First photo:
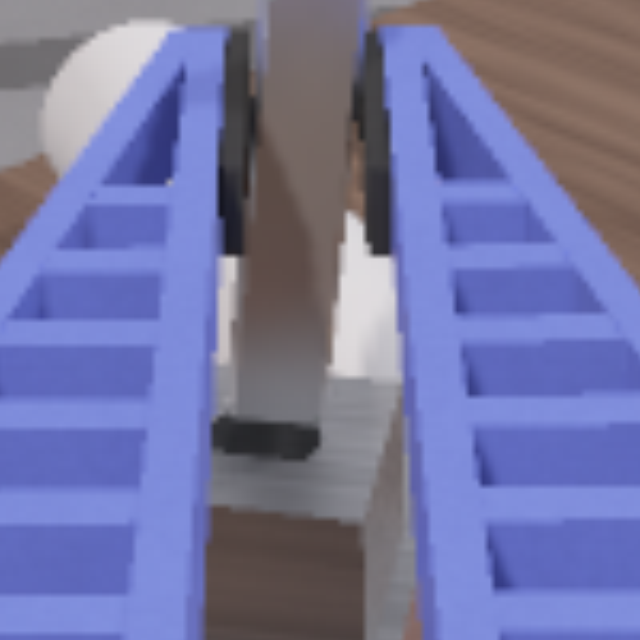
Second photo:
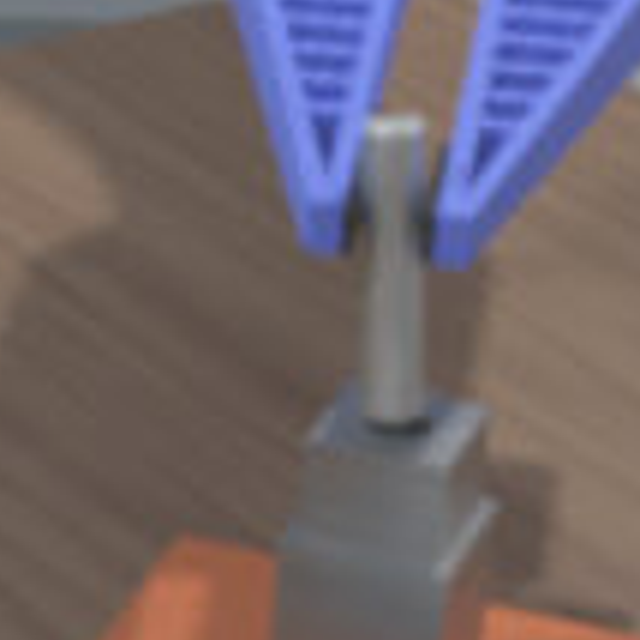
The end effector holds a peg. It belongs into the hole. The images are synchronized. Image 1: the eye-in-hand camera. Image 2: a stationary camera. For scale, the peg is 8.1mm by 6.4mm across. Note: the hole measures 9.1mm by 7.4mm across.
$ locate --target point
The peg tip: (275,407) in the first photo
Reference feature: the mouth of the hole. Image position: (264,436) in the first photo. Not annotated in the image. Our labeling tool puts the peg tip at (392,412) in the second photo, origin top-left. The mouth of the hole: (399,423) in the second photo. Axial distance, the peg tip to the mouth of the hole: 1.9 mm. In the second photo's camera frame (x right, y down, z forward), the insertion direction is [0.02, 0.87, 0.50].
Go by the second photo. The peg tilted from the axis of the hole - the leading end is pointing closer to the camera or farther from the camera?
closer

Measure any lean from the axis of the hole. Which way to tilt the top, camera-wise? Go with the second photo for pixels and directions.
Toward the camera.

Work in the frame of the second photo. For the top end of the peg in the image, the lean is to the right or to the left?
left

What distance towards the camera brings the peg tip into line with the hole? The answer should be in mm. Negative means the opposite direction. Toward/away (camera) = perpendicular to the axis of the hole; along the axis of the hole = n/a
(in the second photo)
-1.0

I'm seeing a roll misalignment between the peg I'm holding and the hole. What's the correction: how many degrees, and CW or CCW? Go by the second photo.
11.4° CW

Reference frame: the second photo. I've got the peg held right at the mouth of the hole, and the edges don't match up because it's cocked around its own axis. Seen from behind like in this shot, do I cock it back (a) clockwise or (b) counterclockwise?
a
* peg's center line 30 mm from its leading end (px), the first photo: (306,83)
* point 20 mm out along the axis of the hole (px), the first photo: (260,210)
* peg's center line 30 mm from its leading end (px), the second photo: (393,195)
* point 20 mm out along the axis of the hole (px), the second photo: (412,286)
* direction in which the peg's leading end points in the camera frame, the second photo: [0.08, 0.92, 0.38]
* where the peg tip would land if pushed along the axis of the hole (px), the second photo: (391,425)
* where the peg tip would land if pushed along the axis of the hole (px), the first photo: (276,428)

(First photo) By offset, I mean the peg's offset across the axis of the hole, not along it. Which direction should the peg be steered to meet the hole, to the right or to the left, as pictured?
It should be steered to the left.

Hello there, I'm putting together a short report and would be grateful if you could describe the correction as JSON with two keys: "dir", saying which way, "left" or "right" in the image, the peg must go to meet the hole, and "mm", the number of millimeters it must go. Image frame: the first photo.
{"dir": "left", "mm": 0.9}

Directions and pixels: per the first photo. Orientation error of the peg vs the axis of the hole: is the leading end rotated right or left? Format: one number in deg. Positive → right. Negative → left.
-5.3

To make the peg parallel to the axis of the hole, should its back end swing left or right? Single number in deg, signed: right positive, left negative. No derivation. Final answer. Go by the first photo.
-5.3
